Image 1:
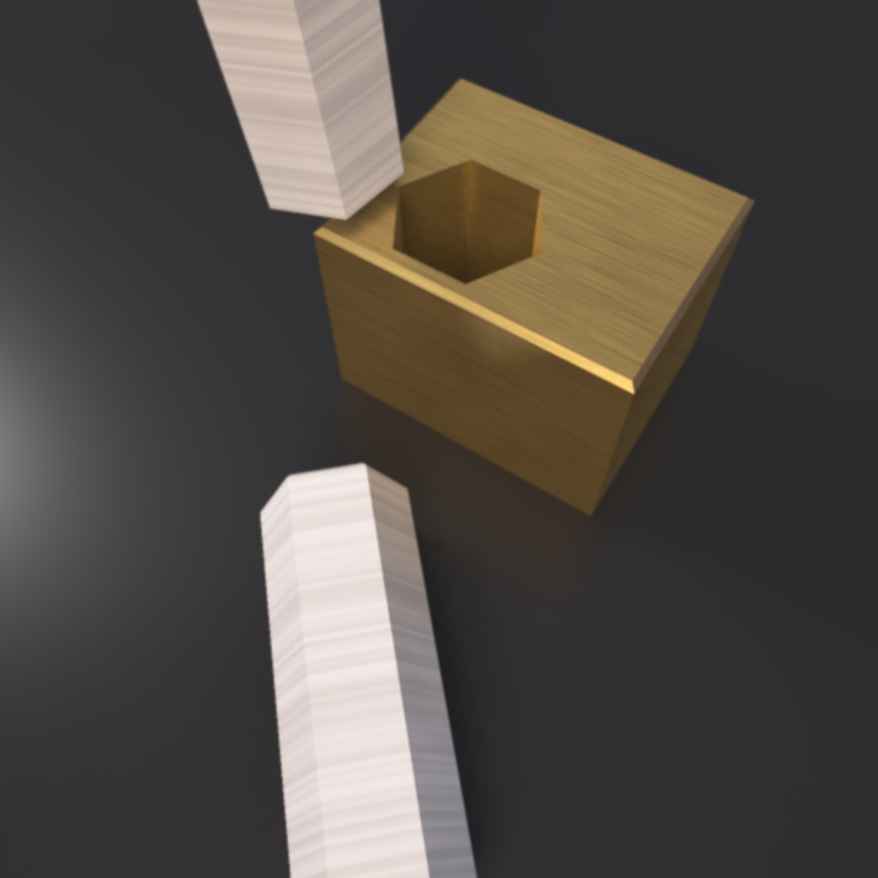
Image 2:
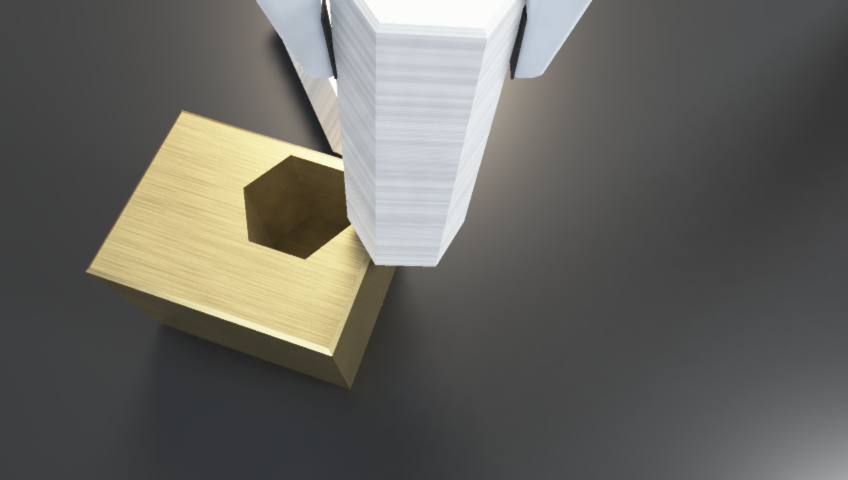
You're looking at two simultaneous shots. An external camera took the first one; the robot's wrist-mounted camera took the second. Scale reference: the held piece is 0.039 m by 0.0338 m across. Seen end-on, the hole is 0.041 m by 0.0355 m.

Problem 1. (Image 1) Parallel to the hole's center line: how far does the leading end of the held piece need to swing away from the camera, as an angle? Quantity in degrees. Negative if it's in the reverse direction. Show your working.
Leading end at [329, 166]
30 mm back along its center line: [304, 65]
If it were straight, that would be at [313, 61]
The difference has a component of 3.2 px towards the camera
At about 2.97 px/mm, that's 3.2 / 2.97 = 1.1 mm
Its back end leans asin(1.1 / 30) = 2° that way, so its leading end points away from the camera
Final answer: -2
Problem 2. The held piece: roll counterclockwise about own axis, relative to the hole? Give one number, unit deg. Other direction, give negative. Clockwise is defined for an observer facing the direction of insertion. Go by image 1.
18
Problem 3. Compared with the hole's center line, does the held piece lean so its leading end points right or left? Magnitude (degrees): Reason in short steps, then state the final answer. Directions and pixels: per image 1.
Leading end at [329, 166]
30 mm back along its center line: [304, 65]
If it were straight, that would be at [313, 61]
The difference has a component of 8.6 px left
At about 4.56 px/mm, that's 8.6 / 4.56 = 1.9 mm
Its back end leans asin(1.9 / 30) = 4° that way, so its leading end points right
Final answer: Right, 4°
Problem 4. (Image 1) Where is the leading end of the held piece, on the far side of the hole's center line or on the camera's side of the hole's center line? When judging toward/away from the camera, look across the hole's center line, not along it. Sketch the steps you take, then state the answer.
Image 1: leading end at [329, 166], hole at [468, 218]
Image 2: leading end at [406, 221], hole at [297, 205]
Let g be the gap along the axis, d the offset away from image 1's camera, and s the offset to the right in image 1
s ≈ -33.3 mm
In image 1 it looks 12.1 mm out along the axis: 0.69 g + 0.72 d + 0.08 s = 12.1
In image 2 it looks -17.2 mm out along the axis: 0.47 g - 0.88 d + 0.07 s = -17.2
Solving: g = 2.4 mm, d = 18.2 mm
Final answer: Far side
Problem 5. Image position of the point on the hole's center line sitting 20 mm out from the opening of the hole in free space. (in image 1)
[470, 155]
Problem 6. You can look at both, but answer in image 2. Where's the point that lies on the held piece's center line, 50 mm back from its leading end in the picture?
[414, 132]
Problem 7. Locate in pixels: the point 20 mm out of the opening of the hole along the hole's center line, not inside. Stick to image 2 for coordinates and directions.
[286, 176]
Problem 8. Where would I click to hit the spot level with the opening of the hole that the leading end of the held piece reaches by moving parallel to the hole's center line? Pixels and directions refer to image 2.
[406, 224]
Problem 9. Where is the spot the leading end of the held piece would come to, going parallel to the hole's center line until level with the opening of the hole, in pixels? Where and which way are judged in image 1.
[330, 173]
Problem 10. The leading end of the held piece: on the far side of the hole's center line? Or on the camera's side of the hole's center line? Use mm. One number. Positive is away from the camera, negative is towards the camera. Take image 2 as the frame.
-14.9
